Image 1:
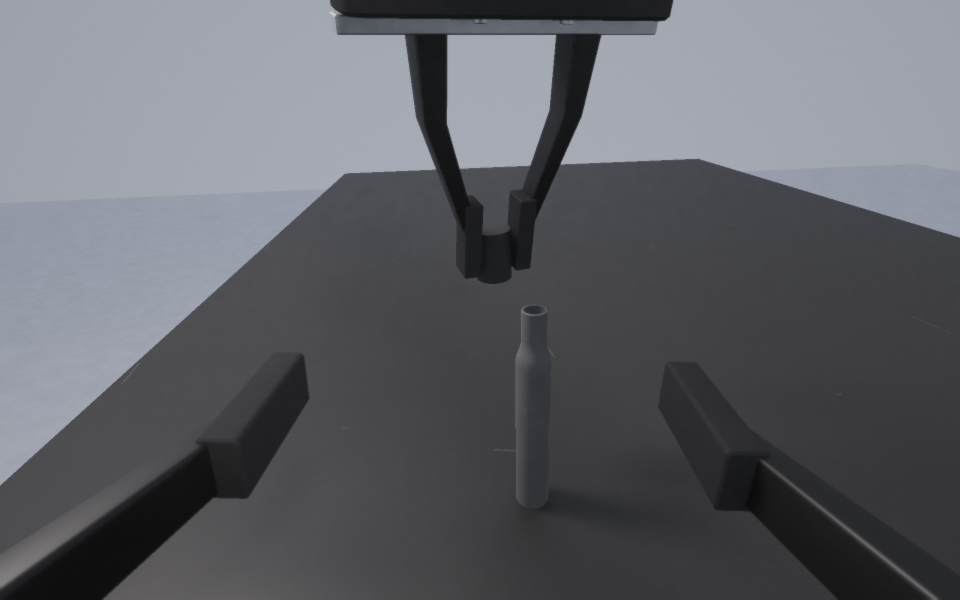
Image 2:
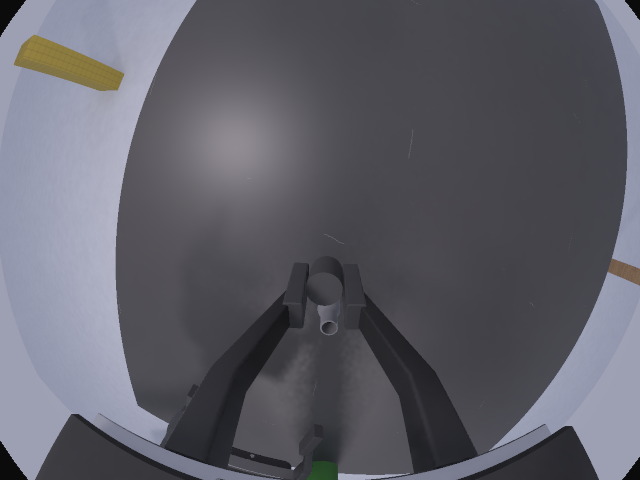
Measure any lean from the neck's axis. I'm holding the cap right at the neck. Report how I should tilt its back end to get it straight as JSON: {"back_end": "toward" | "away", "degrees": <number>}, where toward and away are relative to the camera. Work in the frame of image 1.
{"back_end": "away", "degrees": 3}
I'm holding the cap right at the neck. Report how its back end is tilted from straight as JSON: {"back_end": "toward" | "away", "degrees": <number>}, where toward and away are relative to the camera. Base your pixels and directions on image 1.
{"back_end": "toward", "degrees": 3}
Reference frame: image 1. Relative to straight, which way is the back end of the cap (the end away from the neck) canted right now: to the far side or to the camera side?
Camera side
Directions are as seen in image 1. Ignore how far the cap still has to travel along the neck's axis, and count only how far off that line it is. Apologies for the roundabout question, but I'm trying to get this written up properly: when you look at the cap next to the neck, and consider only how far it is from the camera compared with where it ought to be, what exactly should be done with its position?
Move it closer to the camera
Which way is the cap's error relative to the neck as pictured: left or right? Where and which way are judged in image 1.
Left
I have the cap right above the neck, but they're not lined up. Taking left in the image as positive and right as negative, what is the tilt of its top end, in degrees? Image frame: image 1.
2°
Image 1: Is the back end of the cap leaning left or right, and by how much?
Left, 2°
